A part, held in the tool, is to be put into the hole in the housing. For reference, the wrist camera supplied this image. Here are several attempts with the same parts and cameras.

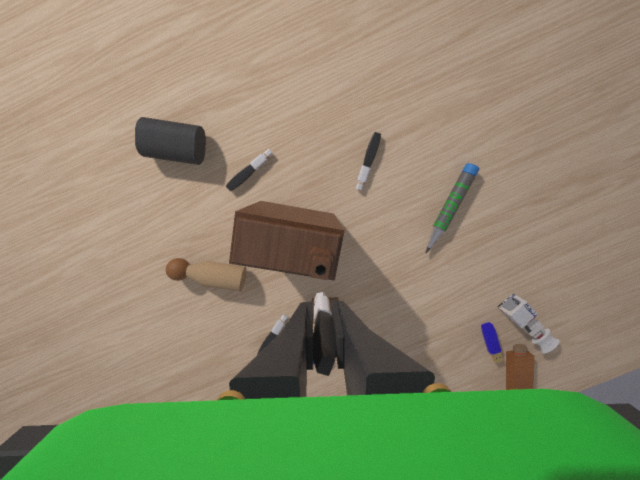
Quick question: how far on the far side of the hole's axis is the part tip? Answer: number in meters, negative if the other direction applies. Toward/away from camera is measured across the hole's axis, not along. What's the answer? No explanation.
+0.0064
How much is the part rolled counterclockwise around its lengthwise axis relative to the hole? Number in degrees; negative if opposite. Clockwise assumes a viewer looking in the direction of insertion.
-9
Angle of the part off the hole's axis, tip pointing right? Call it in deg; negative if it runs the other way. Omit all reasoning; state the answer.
0
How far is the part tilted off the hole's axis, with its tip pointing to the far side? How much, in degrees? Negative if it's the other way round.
0
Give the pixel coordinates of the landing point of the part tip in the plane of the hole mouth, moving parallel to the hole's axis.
[319, 281]
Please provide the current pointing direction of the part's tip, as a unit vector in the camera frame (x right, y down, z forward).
[-0.03, -0.21, 0.98]

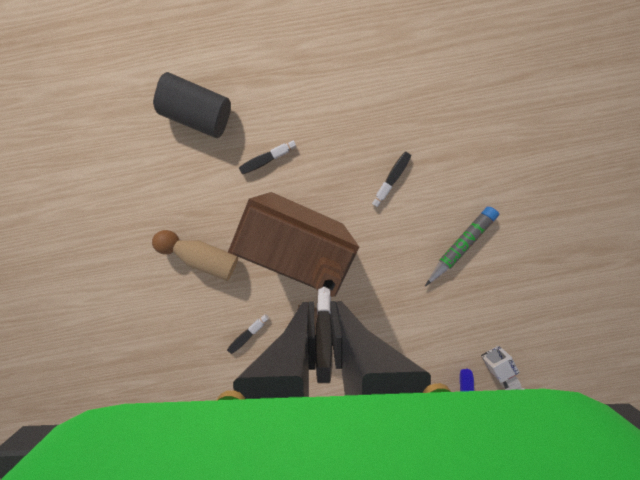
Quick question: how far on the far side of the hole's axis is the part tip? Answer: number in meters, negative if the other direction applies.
+0.0005
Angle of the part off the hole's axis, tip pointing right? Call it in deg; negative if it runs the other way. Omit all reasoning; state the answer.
+3
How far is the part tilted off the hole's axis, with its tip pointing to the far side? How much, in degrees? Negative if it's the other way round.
-7
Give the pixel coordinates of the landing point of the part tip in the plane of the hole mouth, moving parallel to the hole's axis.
[323, 286]
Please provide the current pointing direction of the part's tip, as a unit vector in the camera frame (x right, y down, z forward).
[0.02, -0.32, 0.95]
